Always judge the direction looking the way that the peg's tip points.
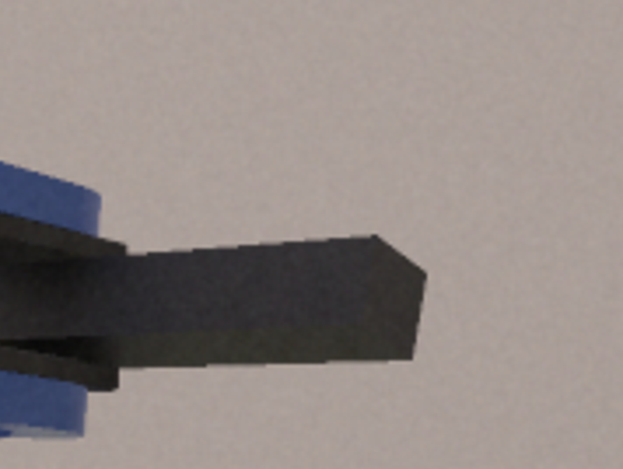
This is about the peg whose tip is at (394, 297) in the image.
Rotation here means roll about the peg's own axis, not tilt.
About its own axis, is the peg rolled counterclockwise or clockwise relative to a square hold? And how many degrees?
15° counterclockwise

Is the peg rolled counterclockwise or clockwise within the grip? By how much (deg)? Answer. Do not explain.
15° counterclockwise

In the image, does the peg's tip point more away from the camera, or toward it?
Toward
